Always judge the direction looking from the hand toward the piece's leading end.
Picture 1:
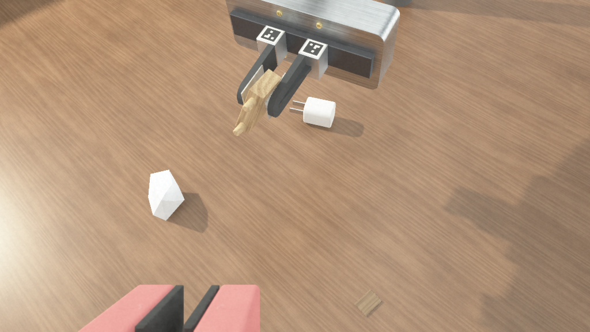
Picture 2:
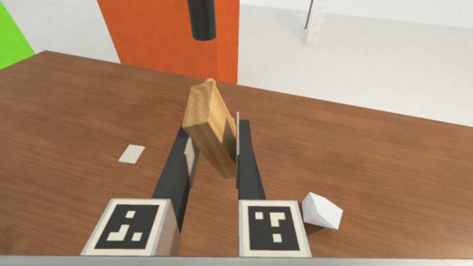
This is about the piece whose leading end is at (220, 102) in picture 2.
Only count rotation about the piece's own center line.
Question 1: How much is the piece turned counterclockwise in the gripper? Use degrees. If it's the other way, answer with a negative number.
20

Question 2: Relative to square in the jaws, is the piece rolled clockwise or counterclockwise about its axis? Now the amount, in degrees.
20° counterclockwise
